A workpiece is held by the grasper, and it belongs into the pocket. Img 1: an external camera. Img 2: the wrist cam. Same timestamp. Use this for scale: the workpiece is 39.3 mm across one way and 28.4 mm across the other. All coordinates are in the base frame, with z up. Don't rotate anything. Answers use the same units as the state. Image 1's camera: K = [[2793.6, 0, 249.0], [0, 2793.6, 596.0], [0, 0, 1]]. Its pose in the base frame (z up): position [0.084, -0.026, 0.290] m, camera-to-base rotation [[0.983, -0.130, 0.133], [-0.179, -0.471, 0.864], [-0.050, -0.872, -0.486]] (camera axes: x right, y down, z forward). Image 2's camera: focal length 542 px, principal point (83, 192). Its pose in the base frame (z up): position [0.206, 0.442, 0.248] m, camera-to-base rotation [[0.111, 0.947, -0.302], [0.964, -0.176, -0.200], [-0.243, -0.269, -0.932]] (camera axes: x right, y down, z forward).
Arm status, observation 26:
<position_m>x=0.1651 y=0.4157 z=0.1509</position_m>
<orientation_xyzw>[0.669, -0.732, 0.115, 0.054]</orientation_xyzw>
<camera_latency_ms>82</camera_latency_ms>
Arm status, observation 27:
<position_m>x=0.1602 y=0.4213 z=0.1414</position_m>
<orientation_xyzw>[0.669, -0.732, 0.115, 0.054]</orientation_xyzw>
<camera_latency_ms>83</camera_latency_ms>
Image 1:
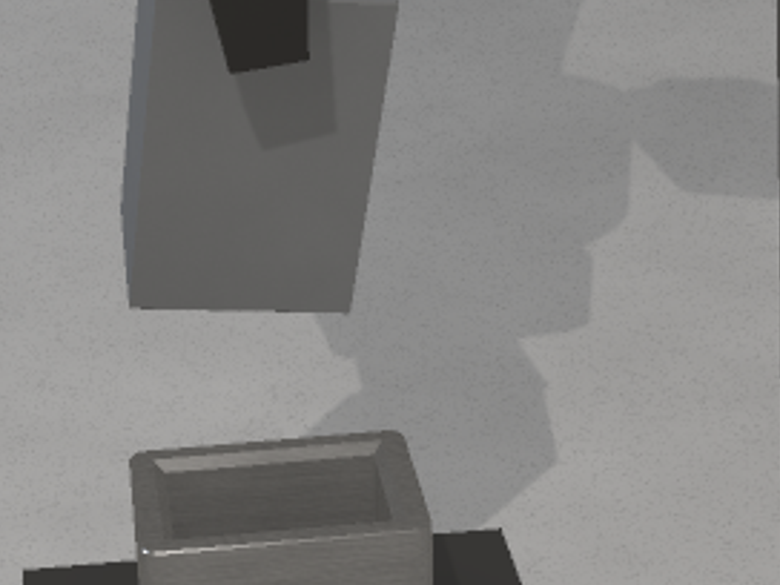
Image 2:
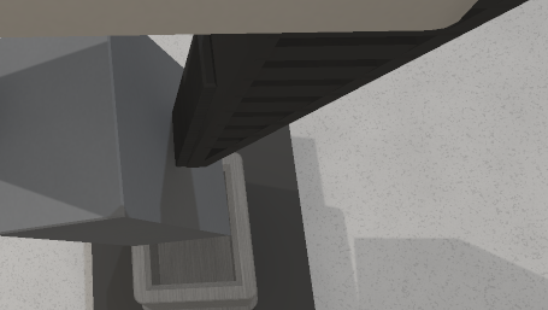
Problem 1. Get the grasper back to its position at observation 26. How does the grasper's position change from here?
x=0.0049 y=-0.0056 z=0.0095

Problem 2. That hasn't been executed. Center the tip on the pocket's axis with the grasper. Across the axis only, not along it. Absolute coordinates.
x=0.1660 y=0.4215 z=0.1414

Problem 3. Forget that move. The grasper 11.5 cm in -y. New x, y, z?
x=0.1602 y=0.3063 z=0.1414
